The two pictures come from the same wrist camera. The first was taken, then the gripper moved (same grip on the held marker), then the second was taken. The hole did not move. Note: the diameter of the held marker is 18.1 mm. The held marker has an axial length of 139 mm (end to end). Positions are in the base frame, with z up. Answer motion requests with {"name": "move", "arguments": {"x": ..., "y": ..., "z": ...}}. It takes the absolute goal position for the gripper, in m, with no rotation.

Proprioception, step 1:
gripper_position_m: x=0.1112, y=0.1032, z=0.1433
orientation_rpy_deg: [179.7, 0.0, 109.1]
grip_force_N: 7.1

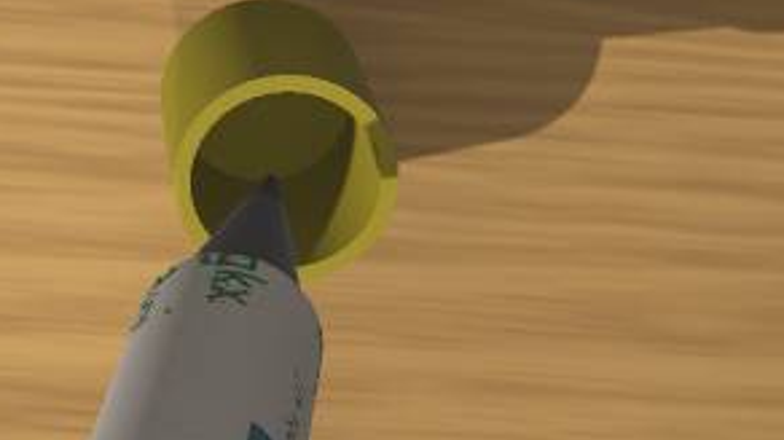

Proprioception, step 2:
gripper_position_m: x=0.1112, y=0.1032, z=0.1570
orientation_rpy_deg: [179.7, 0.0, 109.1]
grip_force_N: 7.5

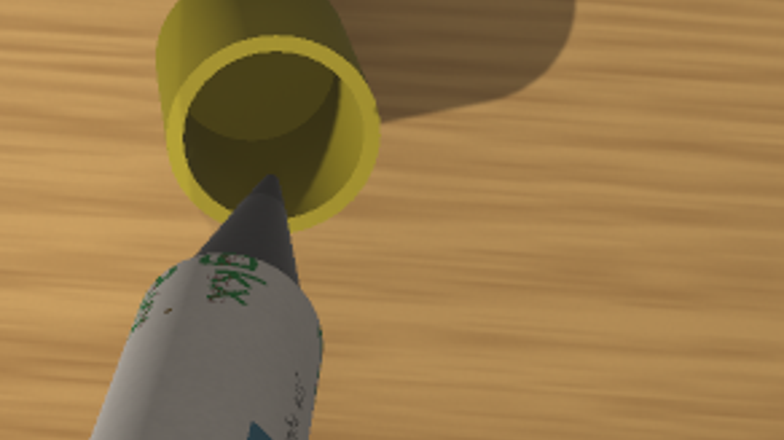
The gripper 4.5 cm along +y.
{"name": "move", "arguments": {"x": 0.1112, "y": 0.1482, "z": 0.1570}}
